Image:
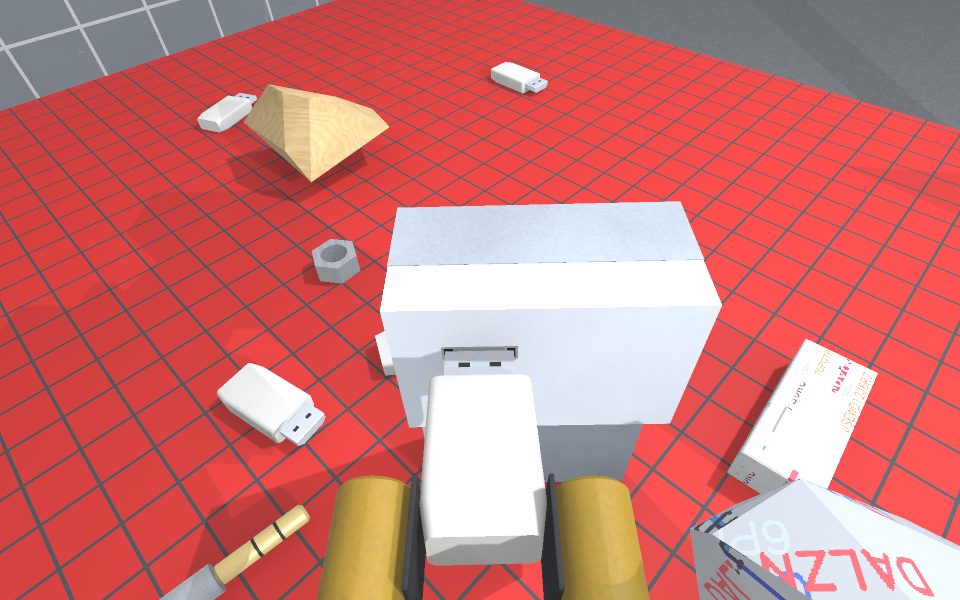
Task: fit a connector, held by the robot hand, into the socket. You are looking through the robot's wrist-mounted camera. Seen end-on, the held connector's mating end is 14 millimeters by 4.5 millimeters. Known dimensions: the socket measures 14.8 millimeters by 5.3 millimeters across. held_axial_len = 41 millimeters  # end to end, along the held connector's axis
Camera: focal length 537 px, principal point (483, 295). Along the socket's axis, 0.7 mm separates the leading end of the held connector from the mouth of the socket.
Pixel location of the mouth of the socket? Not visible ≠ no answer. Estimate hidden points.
(479, 355)
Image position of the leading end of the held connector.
(479, 358)
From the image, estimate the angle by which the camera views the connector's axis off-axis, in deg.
43°
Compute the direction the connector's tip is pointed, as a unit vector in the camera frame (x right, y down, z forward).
[-0.02, -0.59, 0.81]
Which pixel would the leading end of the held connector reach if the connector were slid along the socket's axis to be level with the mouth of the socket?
(479, 355)
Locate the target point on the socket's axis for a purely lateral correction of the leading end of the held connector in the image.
(479, 358)
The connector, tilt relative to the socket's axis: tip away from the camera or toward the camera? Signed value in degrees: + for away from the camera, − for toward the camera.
11
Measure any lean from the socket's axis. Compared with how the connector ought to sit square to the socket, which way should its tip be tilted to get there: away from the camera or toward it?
Toward it
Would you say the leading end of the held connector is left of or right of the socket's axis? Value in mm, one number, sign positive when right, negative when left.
-0.1
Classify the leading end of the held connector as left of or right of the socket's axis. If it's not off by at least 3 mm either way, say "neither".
neither
